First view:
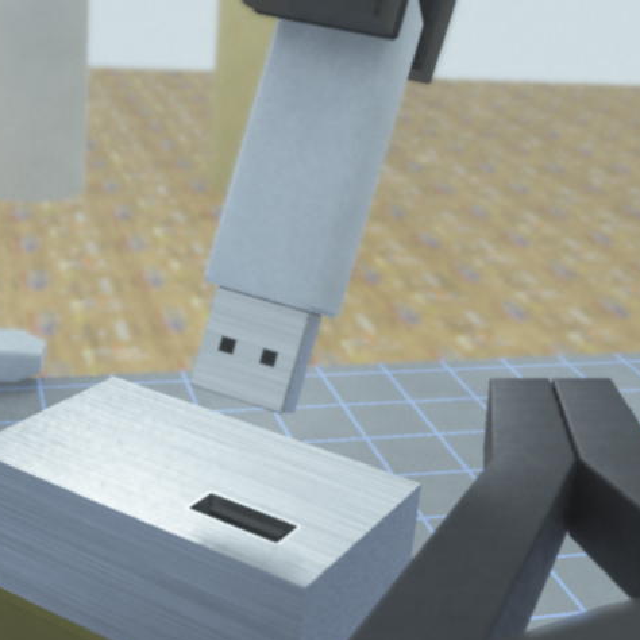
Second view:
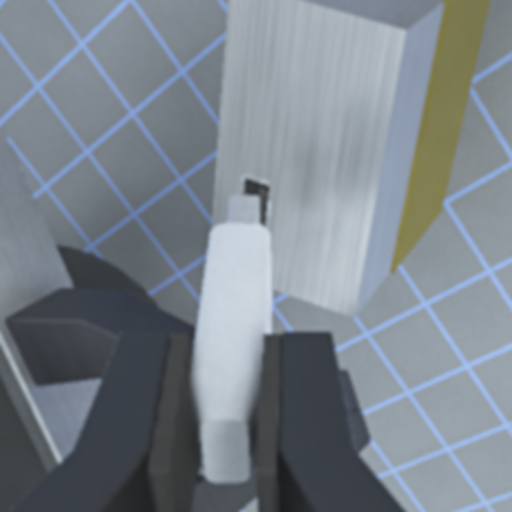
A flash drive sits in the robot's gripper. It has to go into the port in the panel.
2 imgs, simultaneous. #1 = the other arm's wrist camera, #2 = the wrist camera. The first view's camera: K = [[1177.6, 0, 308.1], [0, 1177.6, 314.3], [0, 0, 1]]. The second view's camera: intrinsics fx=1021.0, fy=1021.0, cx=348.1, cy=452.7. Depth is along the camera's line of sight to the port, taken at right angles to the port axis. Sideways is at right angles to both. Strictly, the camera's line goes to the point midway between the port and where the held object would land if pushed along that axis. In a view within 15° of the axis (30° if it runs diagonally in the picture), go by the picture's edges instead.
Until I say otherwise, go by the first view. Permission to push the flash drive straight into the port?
Not yet. Swing the flash drive's tail end 12 deg left and 21 deg towards the camera, pivoting on its tip. Turn it 7 deg clockwise, as seen from its tail end. Move the flash drive 1 mm right and 6 mm towards the camera. Then guide it straight in.

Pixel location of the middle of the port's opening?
[242, 517]

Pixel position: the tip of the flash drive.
[241, 400]

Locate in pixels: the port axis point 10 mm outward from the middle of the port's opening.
[248, 439]

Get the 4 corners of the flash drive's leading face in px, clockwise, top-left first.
[188, 385], [203, 386], [294, 415], [281, 414]

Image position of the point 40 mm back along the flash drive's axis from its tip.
[337, 67]

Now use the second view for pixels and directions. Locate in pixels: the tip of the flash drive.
[245, 230]

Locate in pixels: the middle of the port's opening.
[253, 214]

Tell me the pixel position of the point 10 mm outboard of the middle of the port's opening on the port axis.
[226, 238]

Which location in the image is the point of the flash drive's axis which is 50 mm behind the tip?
[227, 432]

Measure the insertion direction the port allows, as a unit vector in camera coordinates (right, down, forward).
[0.37, -0.56, 0.74]

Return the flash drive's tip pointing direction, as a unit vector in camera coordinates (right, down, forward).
[-0.03, -0.65, 0.76]

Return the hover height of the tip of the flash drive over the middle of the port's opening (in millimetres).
12 mm

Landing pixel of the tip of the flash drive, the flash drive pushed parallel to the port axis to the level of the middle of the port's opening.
[278, 200]

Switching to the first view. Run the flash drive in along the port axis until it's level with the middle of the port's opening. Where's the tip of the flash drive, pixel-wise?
[235, 492]
